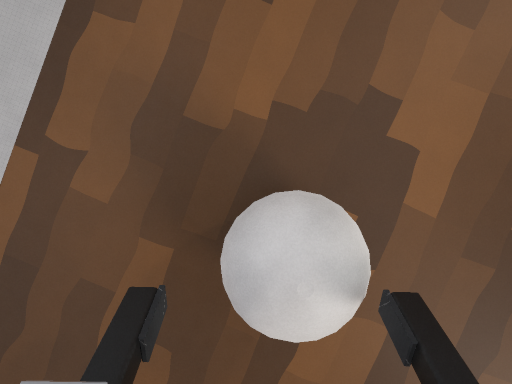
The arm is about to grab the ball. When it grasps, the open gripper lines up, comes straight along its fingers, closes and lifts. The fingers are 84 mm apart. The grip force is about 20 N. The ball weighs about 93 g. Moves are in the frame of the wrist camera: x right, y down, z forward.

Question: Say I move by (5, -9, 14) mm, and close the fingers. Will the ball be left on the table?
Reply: No
